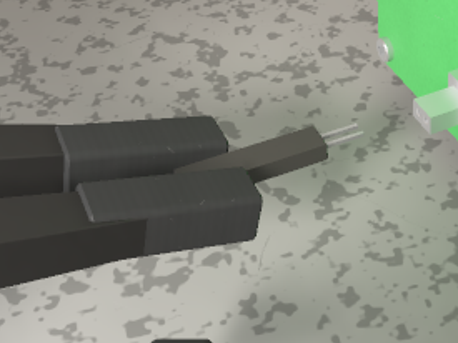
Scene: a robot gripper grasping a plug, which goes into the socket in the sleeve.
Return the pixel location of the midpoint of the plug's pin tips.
(360, 129)
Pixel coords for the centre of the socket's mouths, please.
(421, 116)
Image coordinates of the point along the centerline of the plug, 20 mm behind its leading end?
(258, 162)
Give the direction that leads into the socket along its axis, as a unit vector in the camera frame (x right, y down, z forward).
[0.89, -0.33, 0.33]
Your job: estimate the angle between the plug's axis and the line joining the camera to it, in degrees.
72°
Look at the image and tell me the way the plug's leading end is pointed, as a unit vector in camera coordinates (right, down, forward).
[0.89, -0.31, 0.32]
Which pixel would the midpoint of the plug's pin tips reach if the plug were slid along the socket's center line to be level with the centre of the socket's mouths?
(414, 111)
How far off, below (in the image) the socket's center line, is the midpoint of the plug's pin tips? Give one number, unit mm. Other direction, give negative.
-1.4
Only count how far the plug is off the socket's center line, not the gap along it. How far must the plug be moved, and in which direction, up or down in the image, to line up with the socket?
1.4 mm down
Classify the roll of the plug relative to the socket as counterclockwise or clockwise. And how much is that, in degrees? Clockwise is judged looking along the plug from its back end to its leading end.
Can't tell exactly from this view: probably between 38° clockwise and 5° counterclockwise. A closer look or another angle would help.
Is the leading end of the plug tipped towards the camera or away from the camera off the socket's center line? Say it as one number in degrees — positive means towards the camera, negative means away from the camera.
1
